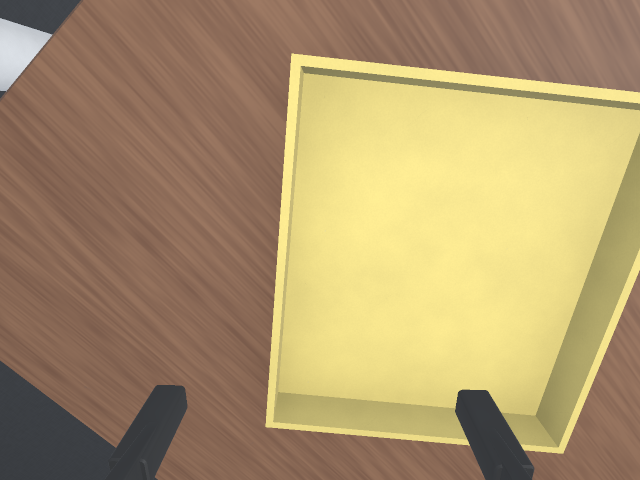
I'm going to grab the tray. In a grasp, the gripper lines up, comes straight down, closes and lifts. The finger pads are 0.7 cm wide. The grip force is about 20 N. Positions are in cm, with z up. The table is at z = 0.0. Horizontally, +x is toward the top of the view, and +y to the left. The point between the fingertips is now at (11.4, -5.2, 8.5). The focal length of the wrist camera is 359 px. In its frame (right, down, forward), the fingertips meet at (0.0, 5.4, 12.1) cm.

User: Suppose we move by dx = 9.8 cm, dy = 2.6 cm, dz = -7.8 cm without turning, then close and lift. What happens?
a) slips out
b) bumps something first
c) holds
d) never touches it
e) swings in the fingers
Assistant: c

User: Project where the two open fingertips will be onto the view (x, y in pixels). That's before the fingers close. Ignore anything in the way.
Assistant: (167, 100) and (365, 101)
